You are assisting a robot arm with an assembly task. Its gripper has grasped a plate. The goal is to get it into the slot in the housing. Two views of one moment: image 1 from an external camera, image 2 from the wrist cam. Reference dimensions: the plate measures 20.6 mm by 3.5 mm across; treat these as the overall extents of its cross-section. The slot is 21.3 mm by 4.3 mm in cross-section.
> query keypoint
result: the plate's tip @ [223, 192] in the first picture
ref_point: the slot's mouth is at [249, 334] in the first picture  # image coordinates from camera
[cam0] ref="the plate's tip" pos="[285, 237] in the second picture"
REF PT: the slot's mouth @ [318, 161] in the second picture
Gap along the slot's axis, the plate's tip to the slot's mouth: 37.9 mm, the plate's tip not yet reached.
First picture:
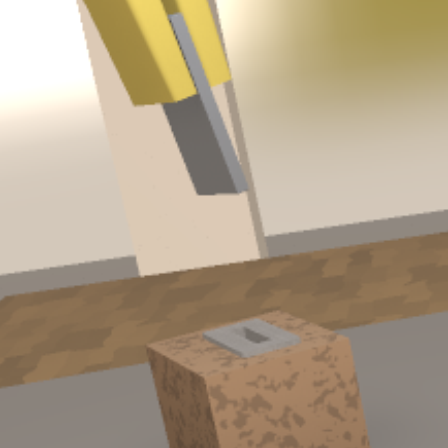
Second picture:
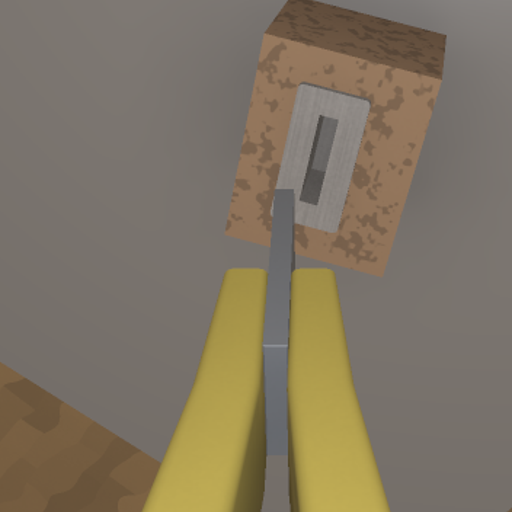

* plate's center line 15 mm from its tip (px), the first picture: [201, 136]
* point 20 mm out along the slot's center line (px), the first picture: [234, 260]
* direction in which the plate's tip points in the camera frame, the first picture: [0.28, 0.89, 0.37]
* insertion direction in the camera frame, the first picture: [0.14, 0.94, 0.31]
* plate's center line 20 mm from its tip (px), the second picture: [282, 300]
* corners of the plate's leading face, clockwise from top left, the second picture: [274, 188], [294, 188], [295, 284], [277, 284]
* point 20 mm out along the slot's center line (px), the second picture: [303, 200]
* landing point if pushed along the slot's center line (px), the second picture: [316, 157]
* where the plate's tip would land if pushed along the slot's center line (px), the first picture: [253, 334]

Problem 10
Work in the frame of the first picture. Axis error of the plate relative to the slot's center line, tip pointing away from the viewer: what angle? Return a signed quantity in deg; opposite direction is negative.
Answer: 1.7

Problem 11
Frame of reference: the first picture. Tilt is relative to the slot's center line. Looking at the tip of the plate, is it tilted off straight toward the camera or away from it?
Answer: Away

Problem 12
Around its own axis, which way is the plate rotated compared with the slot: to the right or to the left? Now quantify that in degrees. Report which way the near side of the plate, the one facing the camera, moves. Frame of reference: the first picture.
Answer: 12.2 degrees right

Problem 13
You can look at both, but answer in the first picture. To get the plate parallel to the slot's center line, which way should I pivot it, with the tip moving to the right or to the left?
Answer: left

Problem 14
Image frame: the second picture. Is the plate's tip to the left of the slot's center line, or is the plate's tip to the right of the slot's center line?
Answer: left

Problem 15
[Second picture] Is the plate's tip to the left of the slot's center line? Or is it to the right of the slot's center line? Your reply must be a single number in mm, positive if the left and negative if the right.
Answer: 0.8
